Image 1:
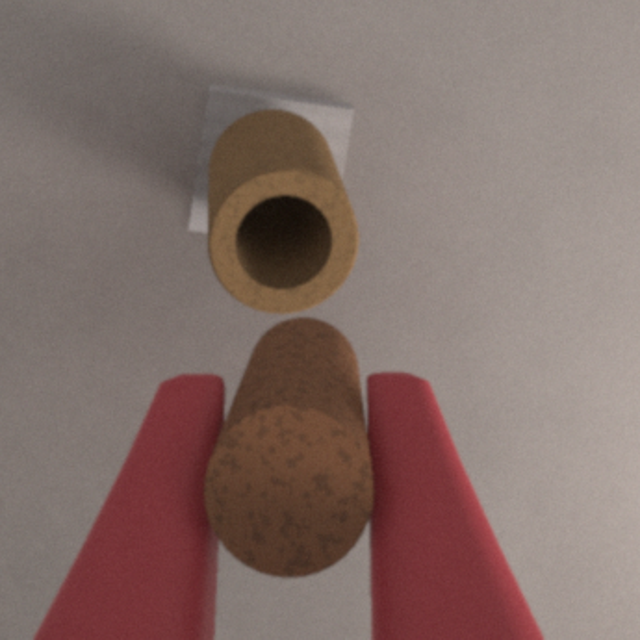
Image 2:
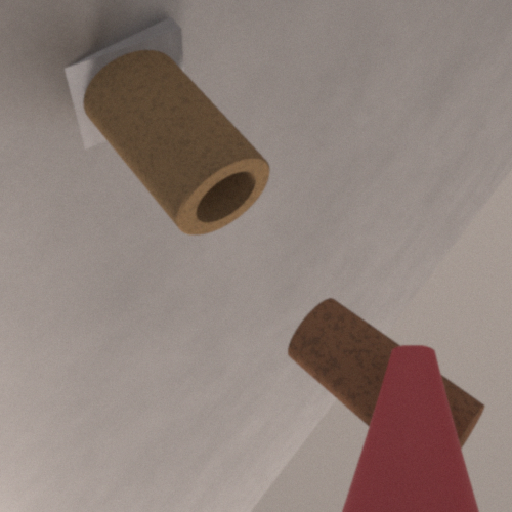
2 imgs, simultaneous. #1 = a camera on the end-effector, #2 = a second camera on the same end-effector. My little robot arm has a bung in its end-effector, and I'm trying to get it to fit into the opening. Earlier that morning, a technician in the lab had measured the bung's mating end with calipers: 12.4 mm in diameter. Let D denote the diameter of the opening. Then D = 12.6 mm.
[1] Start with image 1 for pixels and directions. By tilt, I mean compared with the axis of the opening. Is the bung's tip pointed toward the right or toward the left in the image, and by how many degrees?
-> Toward the right, 5°
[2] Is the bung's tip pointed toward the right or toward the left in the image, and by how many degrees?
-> Toward the right, 5°
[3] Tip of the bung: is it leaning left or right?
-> Right.
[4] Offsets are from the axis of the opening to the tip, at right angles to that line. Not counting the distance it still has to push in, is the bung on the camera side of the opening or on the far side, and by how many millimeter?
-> On the far side, 3.4 mm.
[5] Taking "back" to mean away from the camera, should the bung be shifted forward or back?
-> forward
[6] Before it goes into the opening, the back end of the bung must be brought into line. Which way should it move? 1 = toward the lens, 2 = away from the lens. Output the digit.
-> 2
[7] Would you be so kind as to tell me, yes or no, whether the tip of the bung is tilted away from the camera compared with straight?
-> Yes
